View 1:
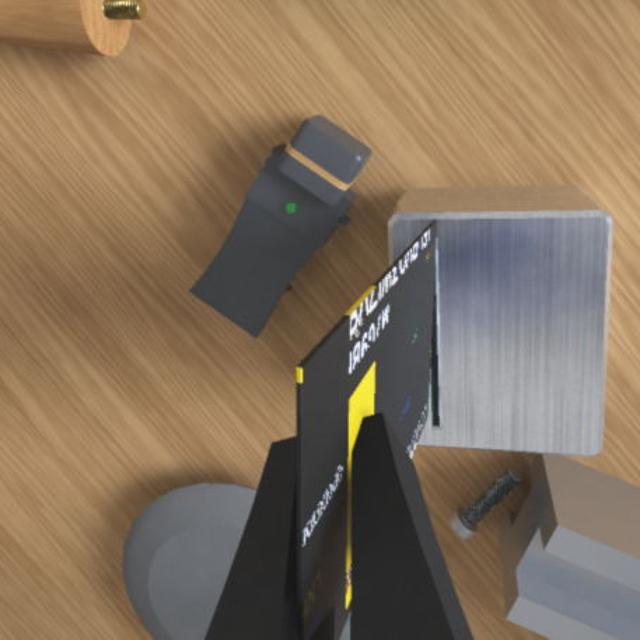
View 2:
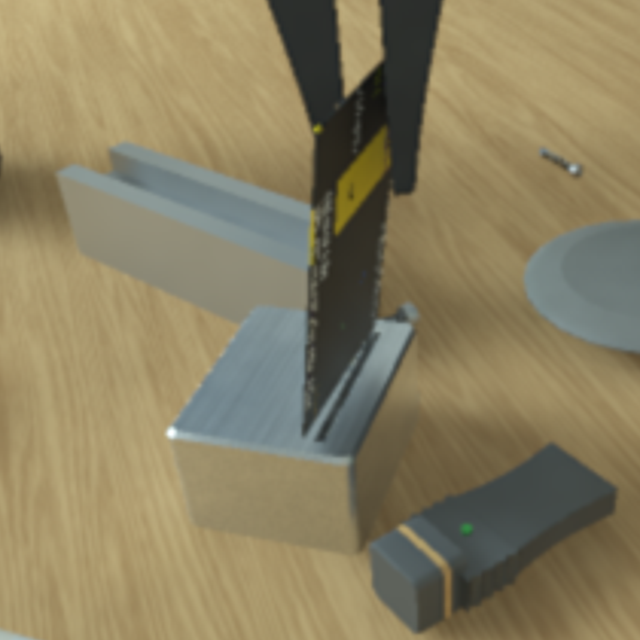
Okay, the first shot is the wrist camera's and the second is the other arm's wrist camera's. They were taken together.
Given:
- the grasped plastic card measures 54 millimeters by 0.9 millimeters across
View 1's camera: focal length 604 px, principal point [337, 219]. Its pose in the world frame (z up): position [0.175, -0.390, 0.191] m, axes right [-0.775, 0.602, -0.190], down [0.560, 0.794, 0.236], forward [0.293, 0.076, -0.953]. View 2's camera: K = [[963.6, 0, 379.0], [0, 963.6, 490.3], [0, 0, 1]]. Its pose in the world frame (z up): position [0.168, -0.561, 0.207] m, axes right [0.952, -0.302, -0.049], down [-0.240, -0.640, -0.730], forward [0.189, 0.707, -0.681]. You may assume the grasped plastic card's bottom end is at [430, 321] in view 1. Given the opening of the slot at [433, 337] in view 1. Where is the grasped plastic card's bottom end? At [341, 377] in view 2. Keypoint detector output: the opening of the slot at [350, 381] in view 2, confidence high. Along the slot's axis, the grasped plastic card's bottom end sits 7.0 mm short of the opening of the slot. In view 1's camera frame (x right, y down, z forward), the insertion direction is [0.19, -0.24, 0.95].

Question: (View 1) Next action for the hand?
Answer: Swing the grasped plastic card's rear end 8.8° right, pivoting on its tip. Roll it 3.7° counterclockwise, as seen from its rear end. Shift the grasped plastic card 1 mm right and 8 mm away from the camera. Then slide it straight in.

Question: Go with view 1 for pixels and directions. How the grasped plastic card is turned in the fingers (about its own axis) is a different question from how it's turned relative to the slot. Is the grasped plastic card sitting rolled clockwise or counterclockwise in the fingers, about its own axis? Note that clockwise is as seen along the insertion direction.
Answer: clockwise
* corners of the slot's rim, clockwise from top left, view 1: [427, 240], [435, 240], [439, 427], [431, 426]
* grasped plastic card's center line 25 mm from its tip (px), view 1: [408, 362]
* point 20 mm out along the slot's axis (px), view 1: [430, 372]
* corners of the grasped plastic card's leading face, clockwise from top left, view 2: [372, 327], [374, 328], [307, 434], [304, 433]
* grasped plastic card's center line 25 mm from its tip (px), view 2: [347, 306]
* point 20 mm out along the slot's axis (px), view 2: [345, 324]
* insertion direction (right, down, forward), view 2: [0.05, 0.73, 0.68]
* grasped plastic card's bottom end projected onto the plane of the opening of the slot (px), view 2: [343, 397]
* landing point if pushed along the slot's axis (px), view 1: [432, 311]
